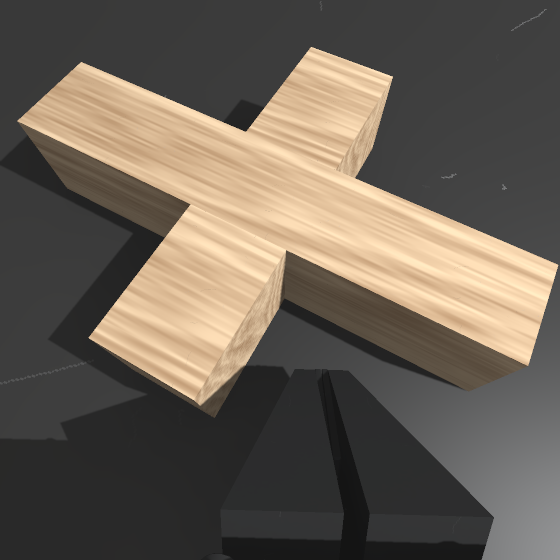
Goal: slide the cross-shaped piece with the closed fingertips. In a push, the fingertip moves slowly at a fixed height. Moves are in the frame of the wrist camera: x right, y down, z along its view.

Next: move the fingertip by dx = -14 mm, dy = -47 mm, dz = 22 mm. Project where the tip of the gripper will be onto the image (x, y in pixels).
(266, 227)

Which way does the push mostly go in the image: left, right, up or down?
up

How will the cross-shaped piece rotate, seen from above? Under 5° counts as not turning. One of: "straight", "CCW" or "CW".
straight
